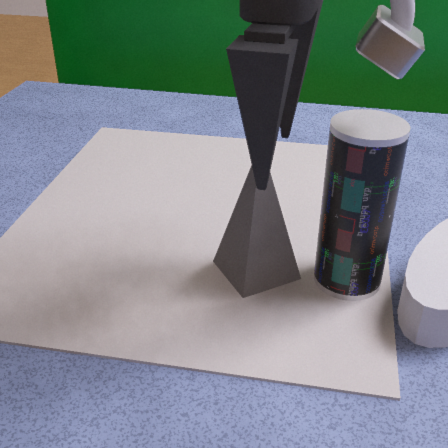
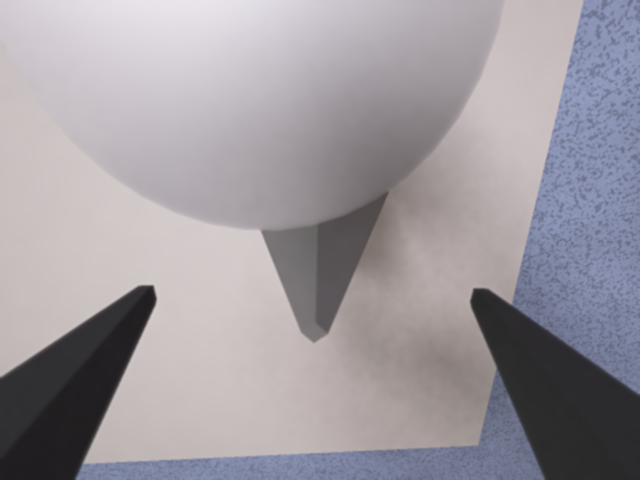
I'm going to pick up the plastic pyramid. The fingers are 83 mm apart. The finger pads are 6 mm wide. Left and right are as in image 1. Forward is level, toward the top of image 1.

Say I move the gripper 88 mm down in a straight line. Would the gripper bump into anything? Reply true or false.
true
